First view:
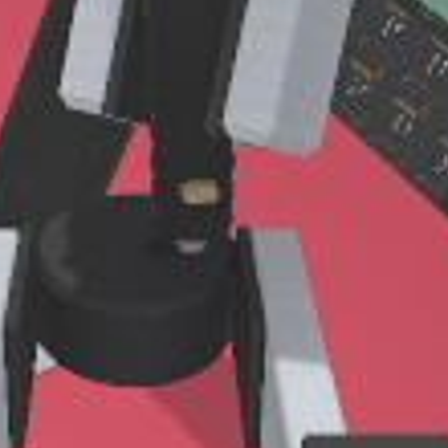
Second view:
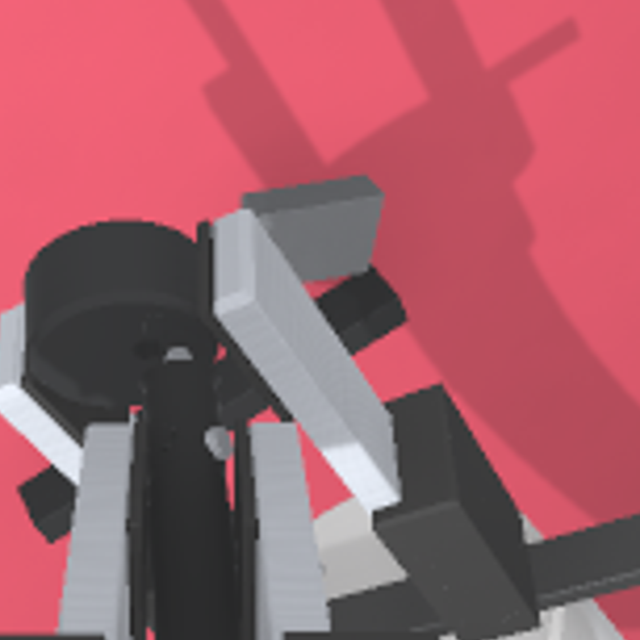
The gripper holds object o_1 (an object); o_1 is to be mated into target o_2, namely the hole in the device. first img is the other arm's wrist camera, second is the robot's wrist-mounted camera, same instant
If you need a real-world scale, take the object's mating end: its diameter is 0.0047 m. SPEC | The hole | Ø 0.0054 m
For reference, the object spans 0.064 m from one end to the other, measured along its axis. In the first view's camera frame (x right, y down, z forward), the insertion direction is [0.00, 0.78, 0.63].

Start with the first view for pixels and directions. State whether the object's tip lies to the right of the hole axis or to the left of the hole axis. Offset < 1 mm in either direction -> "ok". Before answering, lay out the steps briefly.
Tip at [191, 246], hole at [162, 246]
Gap along the axis ≈ 1.6 mm
Pushed straight in, it lands at [191, 254]
Its miss has a component of 28.8 px right
Scale that way ≈ 6.21 px/mm
Offset = 28.8 / 6.21 = 4.6 mm
Answer: Right
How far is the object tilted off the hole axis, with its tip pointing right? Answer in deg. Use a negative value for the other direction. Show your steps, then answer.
Tip at [191, 246]
30 mm back along its center line: [193, 78]
If it were straight, that would be at [200, 77]
The difference has a component of 7.5 px left
At about 6.91 px/mm, that's 7.5 / 6.91 = 1.1 mm
Its rear end leans asin(1.1 / 30) = 2° that way, so its tip points right
Answer: 2
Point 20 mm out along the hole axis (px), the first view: [166, 139]
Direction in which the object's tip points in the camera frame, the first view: [0.03, 0.78, 0.63]
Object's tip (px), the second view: [177, 353]
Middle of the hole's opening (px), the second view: [147, 349]
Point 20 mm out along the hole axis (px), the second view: [157, 450]
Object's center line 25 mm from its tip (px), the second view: [187, 483]
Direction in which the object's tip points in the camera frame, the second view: [-0.05, -0.90, 0.43]
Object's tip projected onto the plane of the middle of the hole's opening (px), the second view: [176, 345]
